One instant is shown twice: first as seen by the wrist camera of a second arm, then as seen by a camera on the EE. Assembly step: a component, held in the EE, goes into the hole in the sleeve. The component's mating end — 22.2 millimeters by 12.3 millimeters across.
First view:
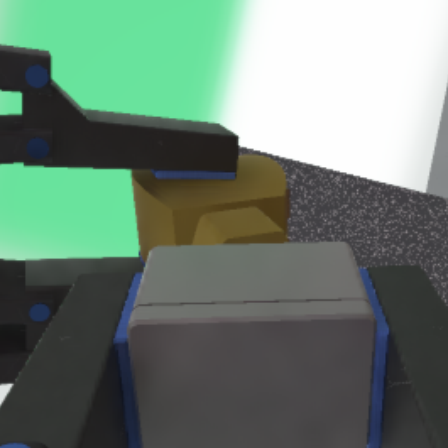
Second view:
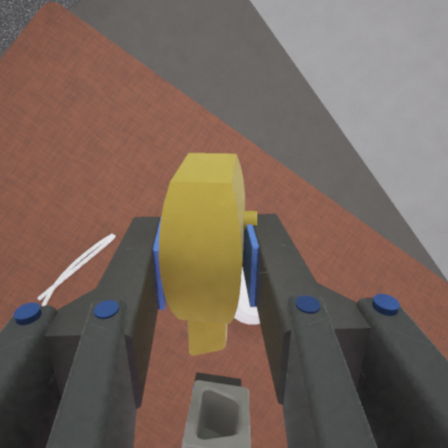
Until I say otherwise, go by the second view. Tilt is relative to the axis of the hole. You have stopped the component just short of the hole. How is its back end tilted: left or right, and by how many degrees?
Left, 4.6°

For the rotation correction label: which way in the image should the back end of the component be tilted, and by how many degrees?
Right, 4.6°

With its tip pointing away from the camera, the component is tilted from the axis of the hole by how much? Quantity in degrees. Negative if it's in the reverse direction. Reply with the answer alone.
16.7

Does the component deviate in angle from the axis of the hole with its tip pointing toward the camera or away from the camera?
Away

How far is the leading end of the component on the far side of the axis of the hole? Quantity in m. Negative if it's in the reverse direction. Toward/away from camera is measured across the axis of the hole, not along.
0.0010

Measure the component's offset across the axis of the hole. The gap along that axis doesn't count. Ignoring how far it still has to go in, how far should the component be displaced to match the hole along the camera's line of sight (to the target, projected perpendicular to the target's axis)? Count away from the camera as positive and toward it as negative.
-1.0 mm

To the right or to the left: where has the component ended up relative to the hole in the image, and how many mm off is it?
To the left, 6.3 mm

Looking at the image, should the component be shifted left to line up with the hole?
No
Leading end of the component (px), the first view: [255, 260]
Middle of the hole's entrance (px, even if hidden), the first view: [251, 304]
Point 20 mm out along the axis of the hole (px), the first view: [250, 254]
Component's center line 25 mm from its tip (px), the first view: [224, 226]
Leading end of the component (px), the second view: [210, 333]
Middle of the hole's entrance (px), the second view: [219, 412]
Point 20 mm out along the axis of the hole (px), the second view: [224, 363]
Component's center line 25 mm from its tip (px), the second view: [209, 277]
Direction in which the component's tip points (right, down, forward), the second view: [0.02, 0.92, 0.40]
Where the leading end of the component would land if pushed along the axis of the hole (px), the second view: [203, 407]
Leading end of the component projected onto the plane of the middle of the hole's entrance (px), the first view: [257, 336]
